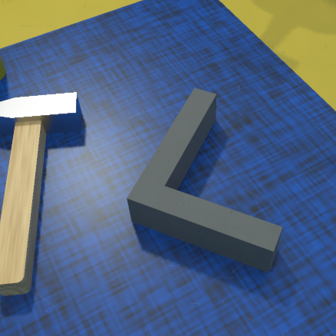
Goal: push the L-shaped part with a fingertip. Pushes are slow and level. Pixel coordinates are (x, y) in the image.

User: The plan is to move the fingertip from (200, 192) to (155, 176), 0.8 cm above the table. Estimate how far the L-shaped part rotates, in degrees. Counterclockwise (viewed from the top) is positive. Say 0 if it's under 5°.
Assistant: 0

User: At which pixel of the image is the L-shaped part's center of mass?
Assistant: (191, 183)

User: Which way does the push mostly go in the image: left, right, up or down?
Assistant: left
